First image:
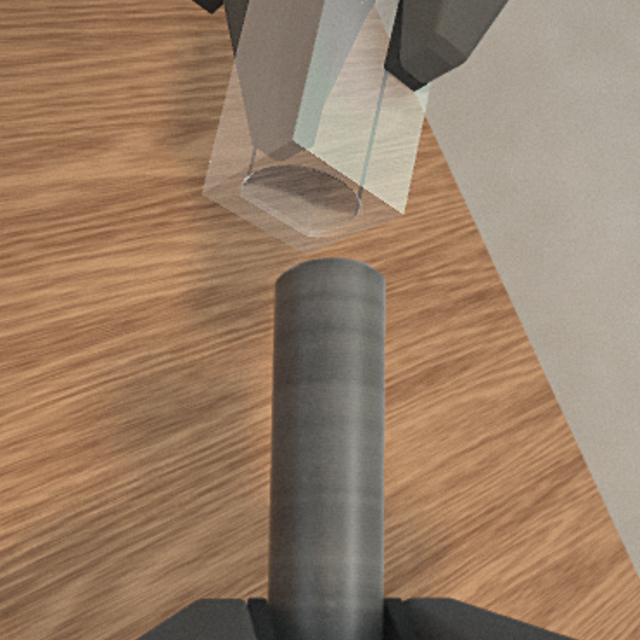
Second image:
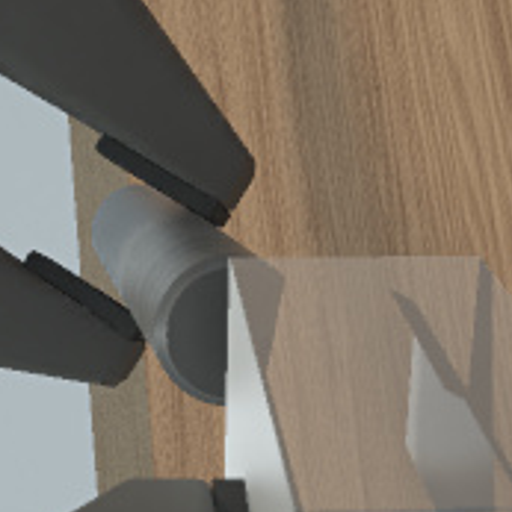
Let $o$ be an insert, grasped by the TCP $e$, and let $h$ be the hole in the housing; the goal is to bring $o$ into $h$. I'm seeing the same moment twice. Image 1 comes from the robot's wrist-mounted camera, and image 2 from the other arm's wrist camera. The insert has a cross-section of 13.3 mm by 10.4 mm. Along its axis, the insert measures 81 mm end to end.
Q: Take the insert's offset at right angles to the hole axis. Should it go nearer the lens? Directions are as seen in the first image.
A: No
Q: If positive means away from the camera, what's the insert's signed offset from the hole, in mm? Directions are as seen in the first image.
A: -5.8 mm
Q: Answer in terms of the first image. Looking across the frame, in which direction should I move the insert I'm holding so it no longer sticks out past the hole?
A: To the left.
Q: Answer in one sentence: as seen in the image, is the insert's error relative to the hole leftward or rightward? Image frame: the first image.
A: Its error is rightward.
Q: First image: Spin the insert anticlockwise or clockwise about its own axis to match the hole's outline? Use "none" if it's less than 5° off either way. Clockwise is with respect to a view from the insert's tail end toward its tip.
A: Clockwise
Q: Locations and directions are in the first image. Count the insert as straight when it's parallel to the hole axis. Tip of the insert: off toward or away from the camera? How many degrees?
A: Toward, 2°
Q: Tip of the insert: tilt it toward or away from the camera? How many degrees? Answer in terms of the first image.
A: Away, 2°
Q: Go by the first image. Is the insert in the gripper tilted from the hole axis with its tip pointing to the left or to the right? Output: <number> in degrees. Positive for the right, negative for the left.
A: -11
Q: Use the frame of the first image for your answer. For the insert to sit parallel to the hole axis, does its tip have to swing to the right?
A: Yes
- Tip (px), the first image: (329, 277)
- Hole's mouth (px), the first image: (299, 204)
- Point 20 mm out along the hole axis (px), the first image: (267, 347)
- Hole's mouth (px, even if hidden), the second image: (348, 372)
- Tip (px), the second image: (232, 333)
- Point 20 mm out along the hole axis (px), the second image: (314, 289)
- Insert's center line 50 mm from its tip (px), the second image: (164, 259)
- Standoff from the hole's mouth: 0.0121 m
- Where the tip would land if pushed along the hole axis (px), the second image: (245, 387)
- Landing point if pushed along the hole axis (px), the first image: (349, 187)
